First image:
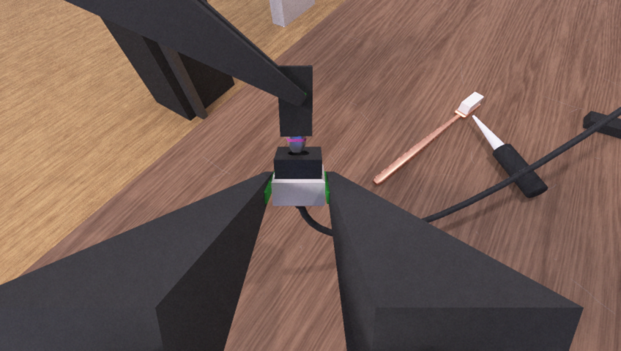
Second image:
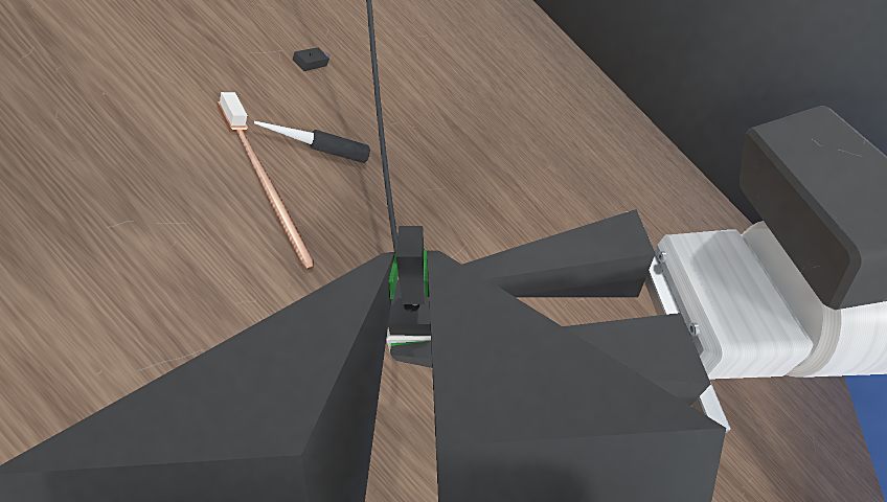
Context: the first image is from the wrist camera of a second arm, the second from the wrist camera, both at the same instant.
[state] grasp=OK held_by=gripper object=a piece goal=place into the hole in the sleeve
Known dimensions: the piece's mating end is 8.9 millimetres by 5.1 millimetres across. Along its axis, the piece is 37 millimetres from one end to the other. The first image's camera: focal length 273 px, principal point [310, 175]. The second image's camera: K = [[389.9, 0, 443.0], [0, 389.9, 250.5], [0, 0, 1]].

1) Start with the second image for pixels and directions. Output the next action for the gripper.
Shift the piece 1.3 mm left and 1.0 mm farther from the camera. Then push it straight in.
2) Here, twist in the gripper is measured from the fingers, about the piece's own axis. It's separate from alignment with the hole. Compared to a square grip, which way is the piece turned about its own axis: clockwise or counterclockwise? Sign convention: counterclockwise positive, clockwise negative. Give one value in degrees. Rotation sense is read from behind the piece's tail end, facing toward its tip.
-3
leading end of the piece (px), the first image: [296, 151]
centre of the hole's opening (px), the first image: [298, 152]
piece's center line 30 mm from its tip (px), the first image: [295, 84]
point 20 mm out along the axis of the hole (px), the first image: [297, 110]
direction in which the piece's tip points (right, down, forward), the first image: [0.00, 0.90, 0.44]
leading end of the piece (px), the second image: [415, 300]
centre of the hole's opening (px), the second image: [412, 300]
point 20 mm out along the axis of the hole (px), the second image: [408, 271]
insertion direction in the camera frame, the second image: [0.01, 0.65, 0.76]
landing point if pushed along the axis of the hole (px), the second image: [415, 302]
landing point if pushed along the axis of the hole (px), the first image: [296, 153]
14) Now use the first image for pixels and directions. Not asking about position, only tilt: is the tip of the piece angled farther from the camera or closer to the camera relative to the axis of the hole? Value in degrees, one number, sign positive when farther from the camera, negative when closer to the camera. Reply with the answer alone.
1
